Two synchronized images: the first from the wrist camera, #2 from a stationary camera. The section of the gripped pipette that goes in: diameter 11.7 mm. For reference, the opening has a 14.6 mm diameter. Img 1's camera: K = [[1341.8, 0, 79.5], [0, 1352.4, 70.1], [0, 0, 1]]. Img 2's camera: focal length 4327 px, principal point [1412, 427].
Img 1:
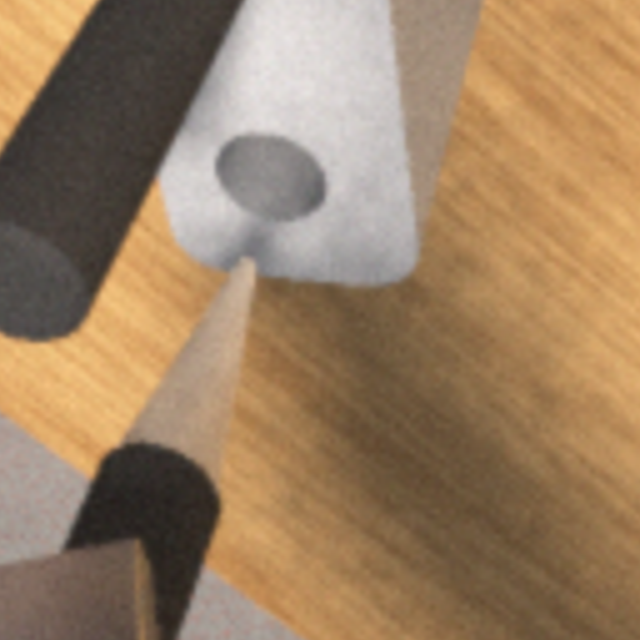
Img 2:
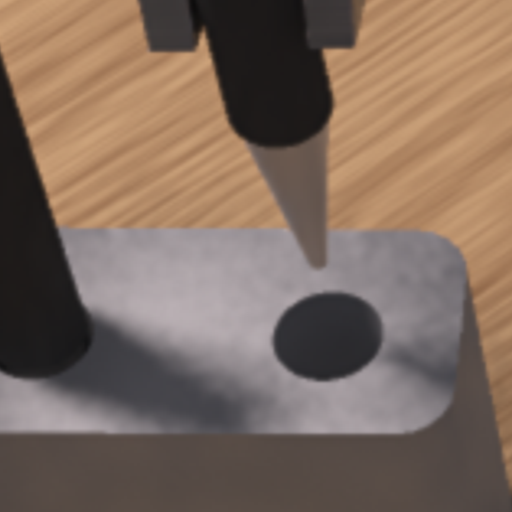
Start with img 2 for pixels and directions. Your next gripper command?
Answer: It's lined up and straight, so push it straight in.
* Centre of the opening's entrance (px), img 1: [270, 177]
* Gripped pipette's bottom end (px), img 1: [247, 264]
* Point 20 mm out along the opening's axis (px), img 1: [226, 288]
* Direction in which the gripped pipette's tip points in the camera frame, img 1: [0.36, -0.58, 0.73]
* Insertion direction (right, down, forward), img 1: [0.36, -0.58, 0.73]
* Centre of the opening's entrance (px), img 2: [328, 336]
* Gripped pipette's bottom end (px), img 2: [318, 262]
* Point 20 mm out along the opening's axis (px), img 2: [306, 247]
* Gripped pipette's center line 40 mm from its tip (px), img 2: [271, 70]
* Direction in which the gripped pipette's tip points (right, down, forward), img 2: [-0.07, 0.56, 0.83]
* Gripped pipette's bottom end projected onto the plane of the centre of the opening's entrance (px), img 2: [334, 329]
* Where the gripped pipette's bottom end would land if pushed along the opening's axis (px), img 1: [279, 182]
